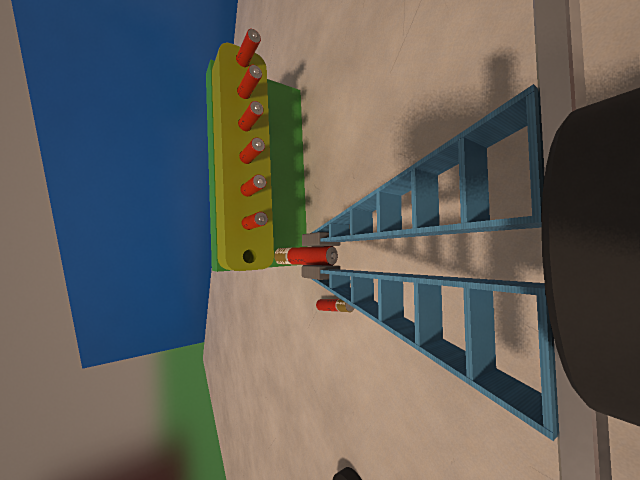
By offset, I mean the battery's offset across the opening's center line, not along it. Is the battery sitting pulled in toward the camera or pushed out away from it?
Pushed out away from the camera, 3.6 mm.

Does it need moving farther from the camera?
No.

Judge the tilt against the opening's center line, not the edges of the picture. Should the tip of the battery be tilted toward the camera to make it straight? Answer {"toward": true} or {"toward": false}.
{"toward": false}
